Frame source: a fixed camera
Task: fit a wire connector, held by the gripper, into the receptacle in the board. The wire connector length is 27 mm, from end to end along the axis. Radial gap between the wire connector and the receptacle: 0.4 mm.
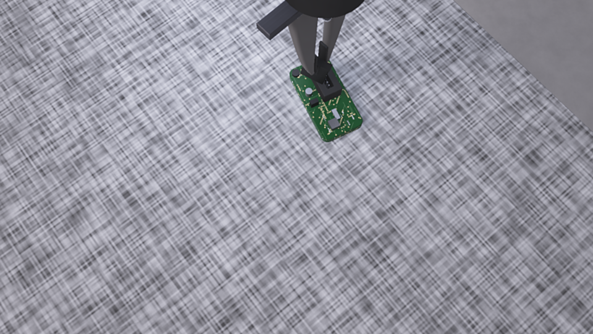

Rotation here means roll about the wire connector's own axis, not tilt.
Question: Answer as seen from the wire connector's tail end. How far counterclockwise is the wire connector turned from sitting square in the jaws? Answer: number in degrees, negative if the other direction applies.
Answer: 21

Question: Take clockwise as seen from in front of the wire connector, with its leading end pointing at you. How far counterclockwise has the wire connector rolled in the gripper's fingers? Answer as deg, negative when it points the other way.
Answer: -21

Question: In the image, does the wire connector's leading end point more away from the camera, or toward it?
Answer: away

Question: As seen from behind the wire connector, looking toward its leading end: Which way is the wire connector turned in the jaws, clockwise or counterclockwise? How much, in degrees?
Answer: 21° counterclockwise
